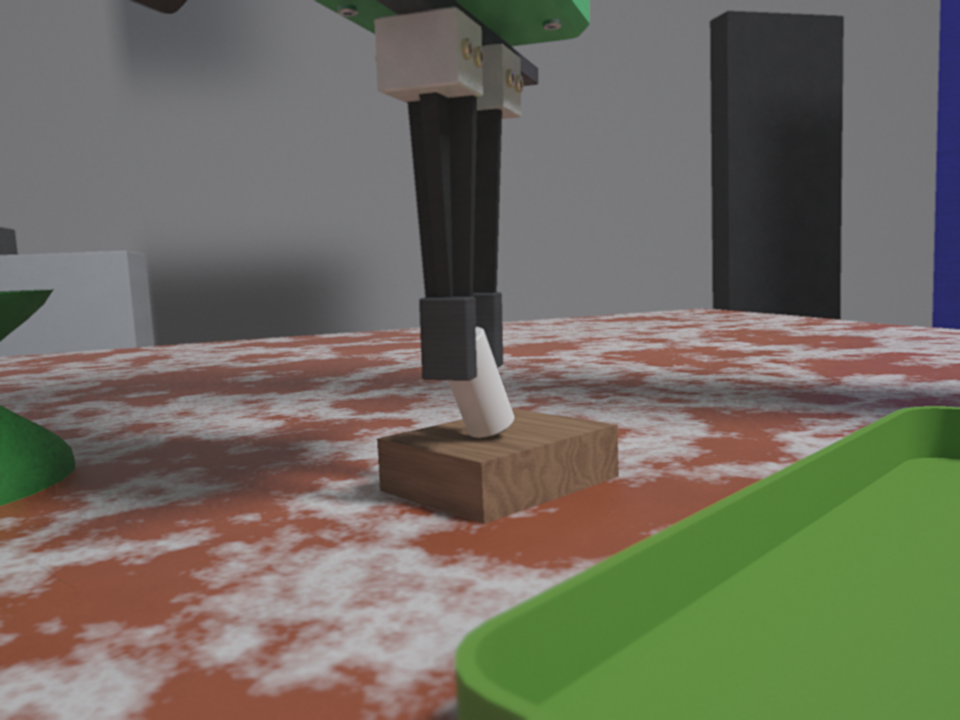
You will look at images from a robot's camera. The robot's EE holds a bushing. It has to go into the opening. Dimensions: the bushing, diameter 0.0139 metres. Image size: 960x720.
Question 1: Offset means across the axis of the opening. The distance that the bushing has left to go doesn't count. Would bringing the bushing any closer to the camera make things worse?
Yes
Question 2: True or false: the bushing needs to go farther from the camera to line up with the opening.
True
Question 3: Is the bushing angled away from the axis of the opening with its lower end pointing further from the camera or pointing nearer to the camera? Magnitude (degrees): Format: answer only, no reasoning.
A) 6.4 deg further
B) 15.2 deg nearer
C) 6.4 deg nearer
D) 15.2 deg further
D
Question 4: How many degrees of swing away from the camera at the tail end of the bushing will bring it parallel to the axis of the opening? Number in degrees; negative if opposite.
15.2
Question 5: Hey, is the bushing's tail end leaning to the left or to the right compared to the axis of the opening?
left
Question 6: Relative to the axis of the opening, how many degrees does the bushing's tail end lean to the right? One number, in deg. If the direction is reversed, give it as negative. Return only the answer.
-16.0
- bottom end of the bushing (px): (490, 423)
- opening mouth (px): (481, 429)
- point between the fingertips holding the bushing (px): (464, 372)
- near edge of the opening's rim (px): (481, 435)
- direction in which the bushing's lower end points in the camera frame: [0.32, 0.88, 0.36]
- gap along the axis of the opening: 3.8 mm
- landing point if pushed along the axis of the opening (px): (491, 436)
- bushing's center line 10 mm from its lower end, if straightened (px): (489, 389)
